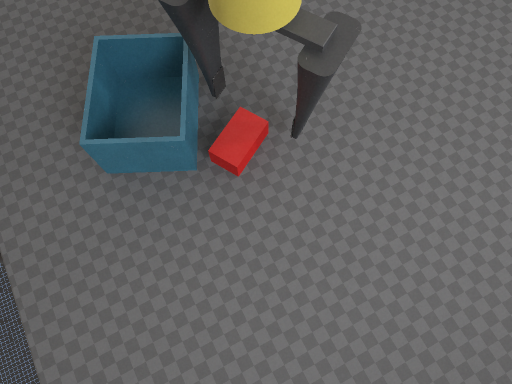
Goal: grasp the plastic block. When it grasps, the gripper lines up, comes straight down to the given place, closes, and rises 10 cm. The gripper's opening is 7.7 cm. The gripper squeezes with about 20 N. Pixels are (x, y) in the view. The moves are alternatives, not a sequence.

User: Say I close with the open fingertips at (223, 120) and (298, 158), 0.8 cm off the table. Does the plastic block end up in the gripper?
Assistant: Yes

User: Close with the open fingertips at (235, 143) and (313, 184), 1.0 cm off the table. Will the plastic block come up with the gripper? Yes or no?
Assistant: No

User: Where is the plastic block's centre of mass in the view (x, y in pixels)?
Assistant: (239, 141)
